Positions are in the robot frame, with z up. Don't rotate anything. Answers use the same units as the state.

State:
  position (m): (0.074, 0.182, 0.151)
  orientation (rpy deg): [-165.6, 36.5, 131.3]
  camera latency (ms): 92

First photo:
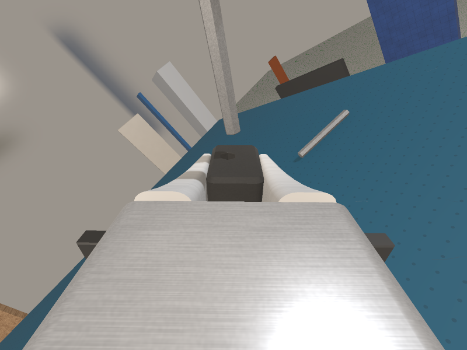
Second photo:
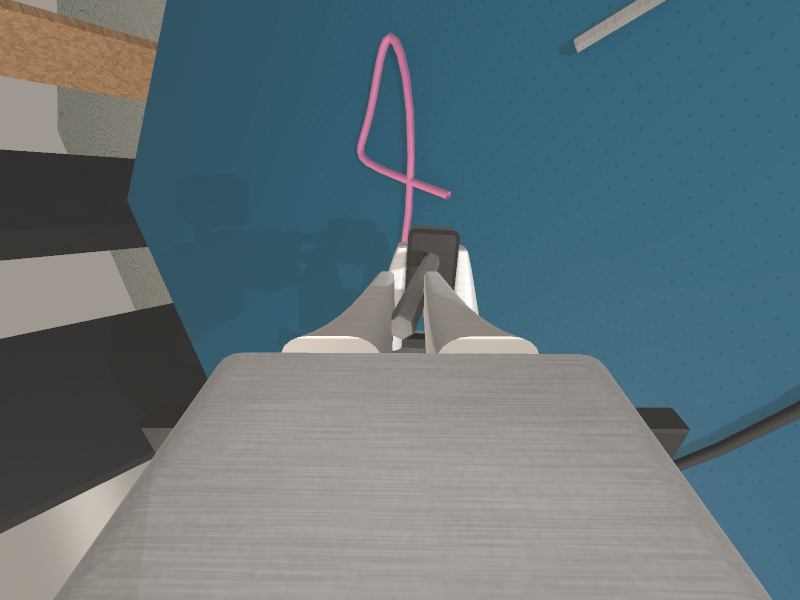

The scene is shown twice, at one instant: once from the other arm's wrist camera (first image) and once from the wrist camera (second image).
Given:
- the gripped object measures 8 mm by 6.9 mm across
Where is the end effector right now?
(0.074, 0.182, 0.151)
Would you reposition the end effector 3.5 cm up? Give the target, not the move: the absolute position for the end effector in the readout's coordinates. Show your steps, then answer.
Now at (0.074, 0.182, 0.151)
Move by (0.000, 0.000, 0.035)
x: 0.074 + 0.000 = 0.074
y: 0.182 + 0.000 = 0.182
z: 0.151 + 0.035 = 0.186
So: (0.074, 0.182, 0.186)
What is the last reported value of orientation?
[-165.6, 36.5, 131.3]
